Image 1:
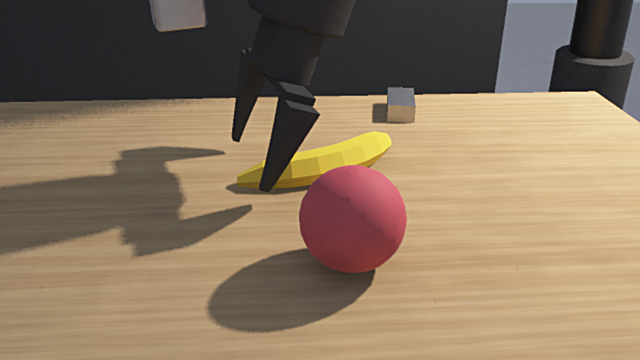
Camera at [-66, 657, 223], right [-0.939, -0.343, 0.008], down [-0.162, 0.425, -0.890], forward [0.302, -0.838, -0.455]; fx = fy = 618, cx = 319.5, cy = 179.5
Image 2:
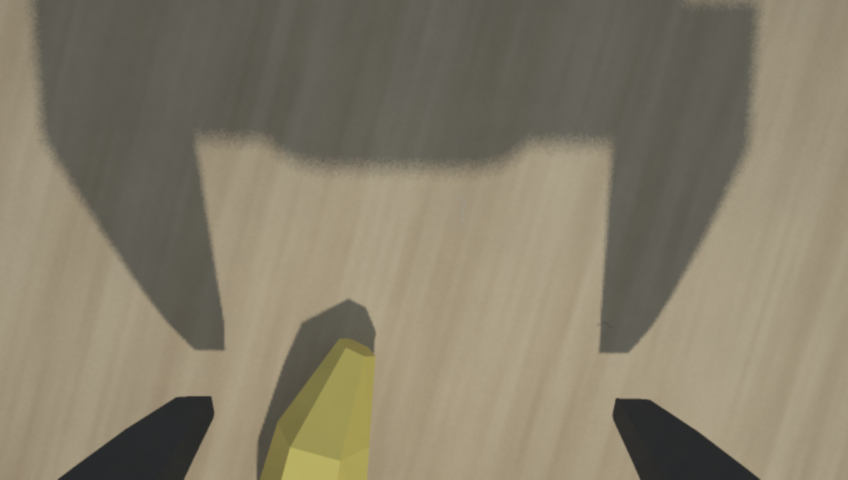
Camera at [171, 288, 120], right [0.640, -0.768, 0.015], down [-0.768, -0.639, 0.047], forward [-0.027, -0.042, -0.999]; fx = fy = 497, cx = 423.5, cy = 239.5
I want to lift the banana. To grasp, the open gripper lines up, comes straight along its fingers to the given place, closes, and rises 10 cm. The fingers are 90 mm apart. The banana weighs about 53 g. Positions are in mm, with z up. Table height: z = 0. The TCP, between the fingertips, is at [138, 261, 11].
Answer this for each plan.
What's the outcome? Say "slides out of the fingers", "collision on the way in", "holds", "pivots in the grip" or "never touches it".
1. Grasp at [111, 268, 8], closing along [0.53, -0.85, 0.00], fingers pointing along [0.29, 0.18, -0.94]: holds
